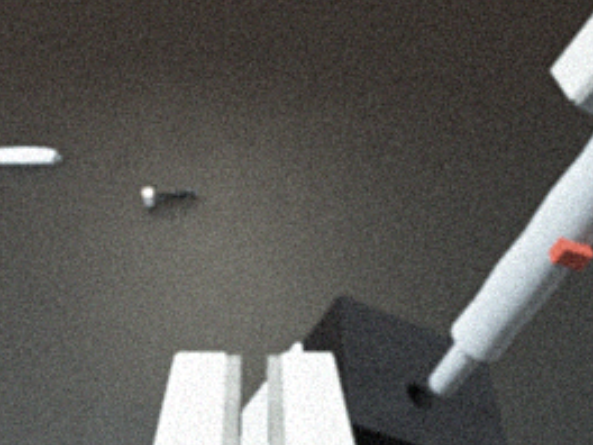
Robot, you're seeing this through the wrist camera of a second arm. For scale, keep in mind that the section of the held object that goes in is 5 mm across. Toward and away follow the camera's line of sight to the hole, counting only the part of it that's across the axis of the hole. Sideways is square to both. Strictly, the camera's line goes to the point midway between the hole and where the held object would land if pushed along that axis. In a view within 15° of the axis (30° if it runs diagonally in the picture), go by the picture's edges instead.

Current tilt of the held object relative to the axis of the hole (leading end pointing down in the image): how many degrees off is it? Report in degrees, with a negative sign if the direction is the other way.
7

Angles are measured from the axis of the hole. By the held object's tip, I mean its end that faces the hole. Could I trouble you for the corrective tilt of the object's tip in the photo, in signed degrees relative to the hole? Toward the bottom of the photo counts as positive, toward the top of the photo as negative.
-7°

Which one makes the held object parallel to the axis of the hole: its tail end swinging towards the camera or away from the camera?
away

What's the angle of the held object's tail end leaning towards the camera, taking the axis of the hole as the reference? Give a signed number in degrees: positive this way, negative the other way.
7

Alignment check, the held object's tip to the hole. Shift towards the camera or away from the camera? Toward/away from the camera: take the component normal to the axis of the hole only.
towards

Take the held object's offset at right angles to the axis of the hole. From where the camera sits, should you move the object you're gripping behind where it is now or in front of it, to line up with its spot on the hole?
In front
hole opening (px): (419, 395)
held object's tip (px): (441, 385)
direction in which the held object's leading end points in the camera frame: [-0.32, 0.61, 0.73]
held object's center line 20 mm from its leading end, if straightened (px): (514, 316)
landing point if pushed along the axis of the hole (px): (431, 395)
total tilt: 9°
